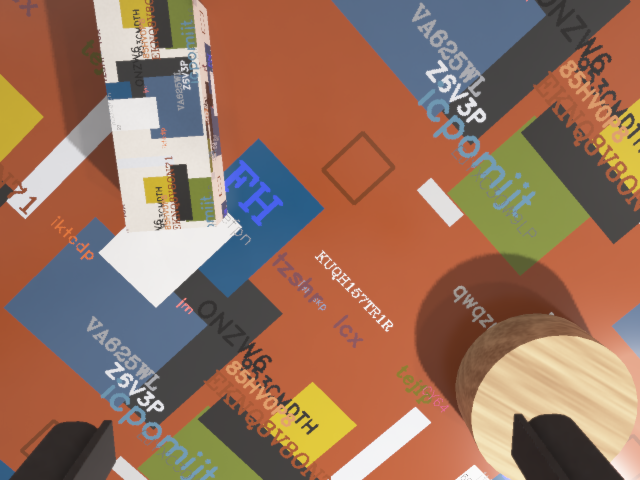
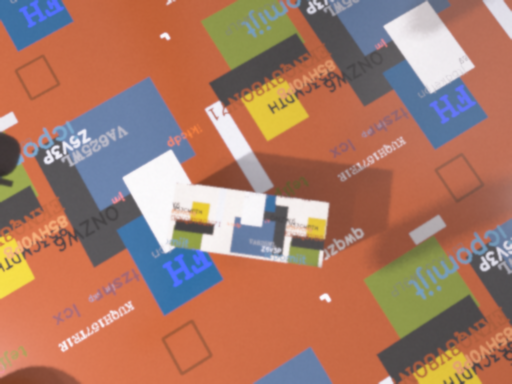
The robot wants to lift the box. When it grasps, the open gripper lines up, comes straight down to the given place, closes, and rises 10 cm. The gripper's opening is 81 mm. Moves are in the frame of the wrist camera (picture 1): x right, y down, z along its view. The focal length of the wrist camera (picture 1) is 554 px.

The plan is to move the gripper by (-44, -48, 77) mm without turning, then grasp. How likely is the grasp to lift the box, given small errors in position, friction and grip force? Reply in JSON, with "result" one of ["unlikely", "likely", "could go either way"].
{"result": "likely"}
